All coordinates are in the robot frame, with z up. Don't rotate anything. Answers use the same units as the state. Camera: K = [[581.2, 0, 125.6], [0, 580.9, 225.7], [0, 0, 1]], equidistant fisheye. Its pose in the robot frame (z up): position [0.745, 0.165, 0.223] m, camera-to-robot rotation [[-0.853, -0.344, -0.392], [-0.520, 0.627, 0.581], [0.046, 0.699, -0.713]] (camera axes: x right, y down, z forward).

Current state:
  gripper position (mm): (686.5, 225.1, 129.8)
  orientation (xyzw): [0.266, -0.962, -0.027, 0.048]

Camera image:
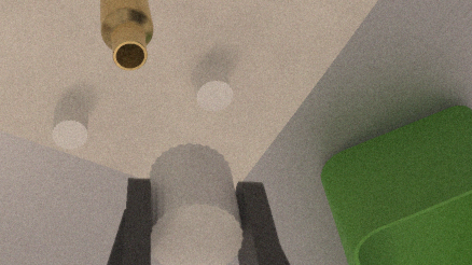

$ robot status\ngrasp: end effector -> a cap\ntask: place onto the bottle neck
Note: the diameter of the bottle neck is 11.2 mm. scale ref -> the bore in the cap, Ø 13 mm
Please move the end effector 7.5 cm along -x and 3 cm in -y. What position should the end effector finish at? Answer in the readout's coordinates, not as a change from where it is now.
(611.5, 195.1, 129.8)
